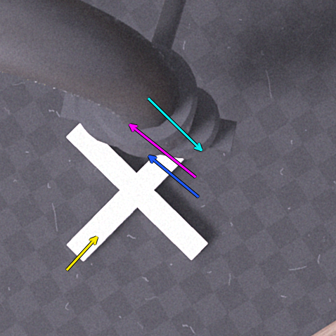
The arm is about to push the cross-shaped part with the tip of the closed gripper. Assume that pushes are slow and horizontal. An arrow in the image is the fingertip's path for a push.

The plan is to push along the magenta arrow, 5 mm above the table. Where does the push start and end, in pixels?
From (195, 176) to (130, 125)

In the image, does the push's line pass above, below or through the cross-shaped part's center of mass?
Above it

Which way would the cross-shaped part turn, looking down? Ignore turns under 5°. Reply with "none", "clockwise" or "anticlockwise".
anticlockwise
